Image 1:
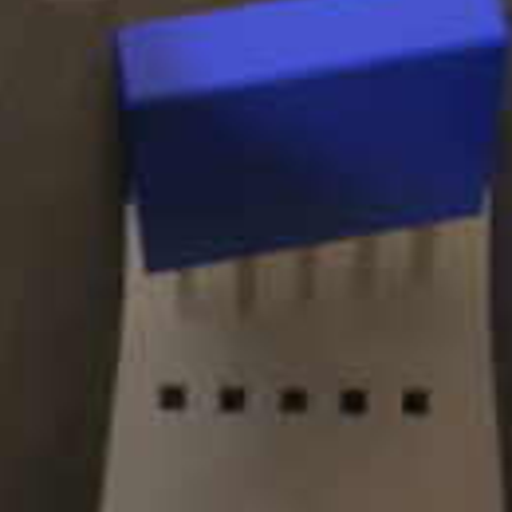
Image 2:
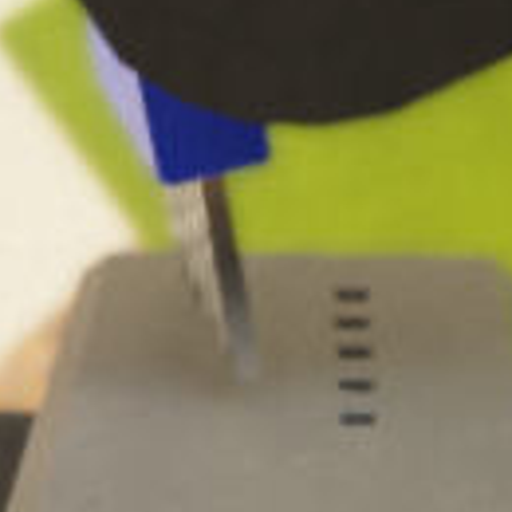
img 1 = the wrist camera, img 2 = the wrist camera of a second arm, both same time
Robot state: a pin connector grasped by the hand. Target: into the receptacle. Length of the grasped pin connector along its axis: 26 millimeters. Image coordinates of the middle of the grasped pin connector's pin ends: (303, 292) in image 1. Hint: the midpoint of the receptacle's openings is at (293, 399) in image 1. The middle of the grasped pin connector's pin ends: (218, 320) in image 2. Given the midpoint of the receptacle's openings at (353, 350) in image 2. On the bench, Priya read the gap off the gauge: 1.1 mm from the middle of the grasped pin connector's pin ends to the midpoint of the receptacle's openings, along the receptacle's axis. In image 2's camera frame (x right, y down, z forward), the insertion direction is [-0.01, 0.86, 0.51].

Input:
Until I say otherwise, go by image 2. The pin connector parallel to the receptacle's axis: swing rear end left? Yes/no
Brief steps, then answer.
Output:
Tip at (218, 320)
10 mm back along its center line: (175, 102)
If it were straight, that would be at (217, 99)
The difference has a component of 42.3 px left
At about 23.55 px/mm, that's 42.3 / 23.55 = 1.8 mm
Its rear end leans asin(1.8 / 10) = 10° that way, so its tip points right
Answer: no
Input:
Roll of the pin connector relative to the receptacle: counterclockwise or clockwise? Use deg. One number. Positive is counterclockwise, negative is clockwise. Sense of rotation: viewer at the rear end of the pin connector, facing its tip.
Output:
+13
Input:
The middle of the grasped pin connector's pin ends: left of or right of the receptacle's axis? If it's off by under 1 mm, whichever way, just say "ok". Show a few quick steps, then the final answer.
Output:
Tip at (218, 320), receptacle at (353, 350)
Gap along the axis ≈ 1.1 mm
Pushed straight in, it lands at (218, 343)
Its miss has a component of 135.4 px left
Scale that way ≈ 22.03 px/mm
Offset = 135.4 / 22.03 = 6.1 mm
Answer: left
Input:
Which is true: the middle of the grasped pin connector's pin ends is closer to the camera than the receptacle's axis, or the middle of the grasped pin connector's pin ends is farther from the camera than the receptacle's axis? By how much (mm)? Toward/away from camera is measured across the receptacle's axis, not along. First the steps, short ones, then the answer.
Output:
Image 2: tip at (218, 320), receptacle at (353, 350)
Image 1: tip at (303, 292), receptacle at (293, 399)
Let g be the gap along the axis, d the offset away from image 2's camera, and s the offset to the right in image 2
s ≈ -6.1 mm
In image 2 it looks 1.2 mm out along the axis: 0.92 g + 0.39 d + 0.02 s = 1.2
In image 1 it looks 0.6 mm across the axis (right is positive): 1.0 d - 0.02 s = 0.6
Solving: g = 1.2 mm, d = 0.5 mm
Answer: farther, 0.5 mm
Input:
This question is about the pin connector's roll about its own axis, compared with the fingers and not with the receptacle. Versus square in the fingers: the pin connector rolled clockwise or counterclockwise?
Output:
counterclockwise
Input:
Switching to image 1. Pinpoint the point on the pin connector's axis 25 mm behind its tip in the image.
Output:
(311, 43)
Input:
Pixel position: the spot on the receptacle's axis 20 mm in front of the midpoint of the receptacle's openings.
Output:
(292, 295)
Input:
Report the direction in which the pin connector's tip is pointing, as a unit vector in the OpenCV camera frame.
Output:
[-0.01, 0.53, 0.85]
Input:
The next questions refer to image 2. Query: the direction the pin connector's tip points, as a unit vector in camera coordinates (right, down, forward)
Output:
[0.17, 0.85, 0.50]
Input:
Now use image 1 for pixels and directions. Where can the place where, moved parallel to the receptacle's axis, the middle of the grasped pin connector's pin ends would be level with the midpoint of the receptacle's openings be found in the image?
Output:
(303, 298)
